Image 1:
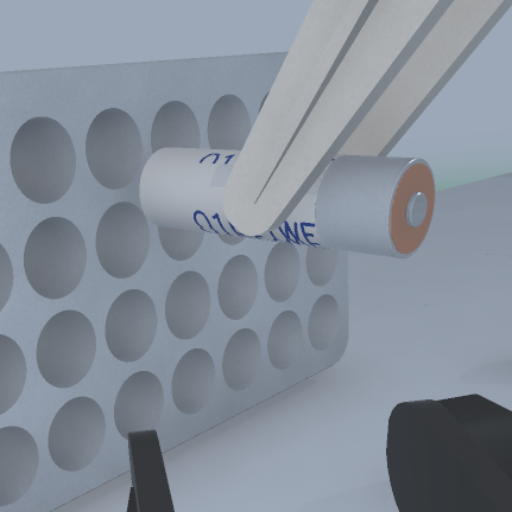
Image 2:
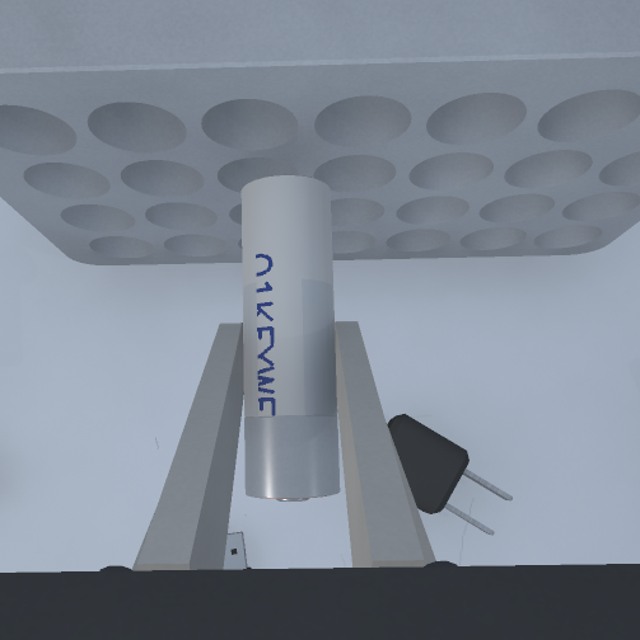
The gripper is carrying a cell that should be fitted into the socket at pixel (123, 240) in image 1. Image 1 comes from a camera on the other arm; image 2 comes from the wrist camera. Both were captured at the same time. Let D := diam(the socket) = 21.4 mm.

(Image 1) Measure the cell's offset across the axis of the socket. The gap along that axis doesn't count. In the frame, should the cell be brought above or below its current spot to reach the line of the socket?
Below
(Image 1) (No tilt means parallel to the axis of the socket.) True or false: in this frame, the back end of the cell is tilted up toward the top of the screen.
False
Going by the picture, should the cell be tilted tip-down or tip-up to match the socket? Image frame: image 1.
tip-down
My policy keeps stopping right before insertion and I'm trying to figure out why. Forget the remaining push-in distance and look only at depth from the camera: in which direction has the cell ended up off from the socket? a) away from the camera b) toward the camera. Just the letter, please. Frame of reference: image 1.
a
